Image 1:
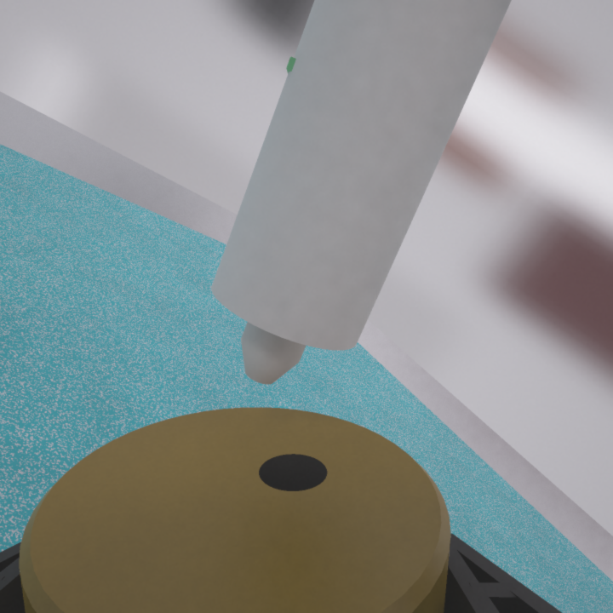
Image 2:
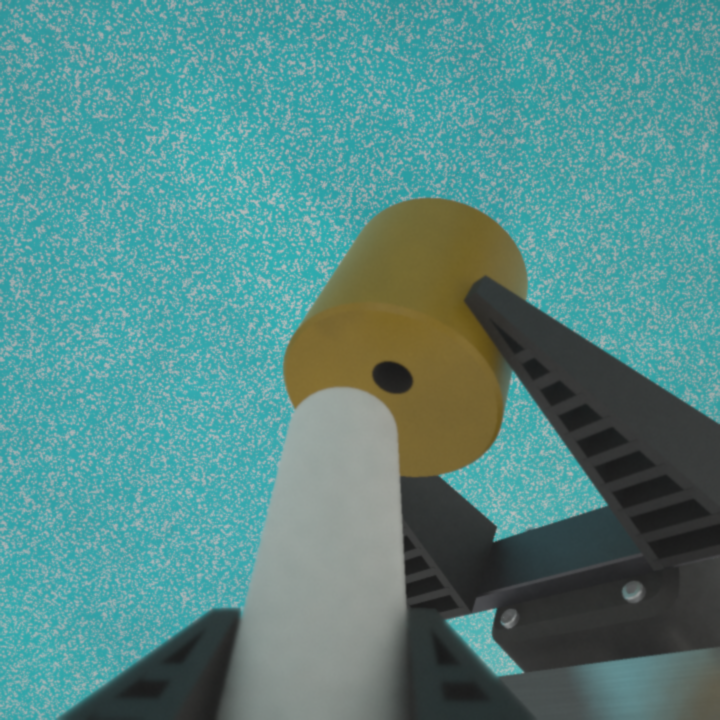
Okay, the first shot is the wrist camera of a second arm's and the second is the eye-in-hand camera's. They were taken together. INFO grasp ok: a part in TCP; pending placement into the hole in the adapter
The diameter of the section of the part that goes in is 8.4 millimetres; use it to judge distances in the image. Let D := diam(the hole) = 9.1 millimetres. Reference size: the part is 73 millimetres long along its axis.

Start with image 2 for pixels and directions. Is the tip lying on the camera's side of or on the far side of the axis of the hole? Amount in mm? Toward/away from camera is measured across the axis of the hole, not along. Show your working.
Image 2: tip at (345, 408), hole at (392, 377)
Image 1: tip at (259, 376), hole at (293, 471)
Let g be the gap along the axis, d the offset away from image 2's camera, and s the offset to the right in image 2
s ≈ -6.2 mm
In image 2 it looks 9.4 mm out along the axis: 0.68 g + 0.73 d + 0.03 s = 9.4
In image 1 it looks 12.3 mm out along the axis: 0.85 g - 0.22 d - 0.47 s = 12.3
Solving: g = 11.6 mm, d = 2.3 mm
So: far side, 2.3 mm
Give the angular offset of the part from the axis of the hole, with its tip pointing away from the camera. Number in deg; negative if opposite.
18
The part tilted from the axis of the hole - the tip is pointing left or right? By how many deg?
left, 11°
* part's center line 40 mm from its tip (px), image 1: (379, 80)
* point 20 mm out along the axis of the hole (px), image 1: (294, 326)
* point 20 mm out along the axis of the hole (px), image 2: (364, 444)
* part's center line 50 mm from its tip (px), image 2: (326, 604)
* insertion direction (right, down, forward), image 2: [0.30, -0.61, 0.73]
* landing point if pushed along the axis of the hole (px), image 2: (362, 372)
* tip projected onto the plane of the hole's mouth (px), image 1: (260, 453)
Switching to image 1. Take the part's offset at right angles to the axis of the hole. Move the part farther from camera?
No
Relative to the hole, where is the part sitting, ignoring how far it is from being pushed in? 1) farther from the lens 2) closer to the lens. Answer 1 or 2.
1
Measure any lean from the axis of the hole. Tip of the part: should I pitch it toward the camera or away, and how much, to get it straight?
Toward, 3°
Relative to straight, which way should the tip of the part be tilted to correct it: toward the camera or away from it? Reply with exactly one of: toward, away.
toward
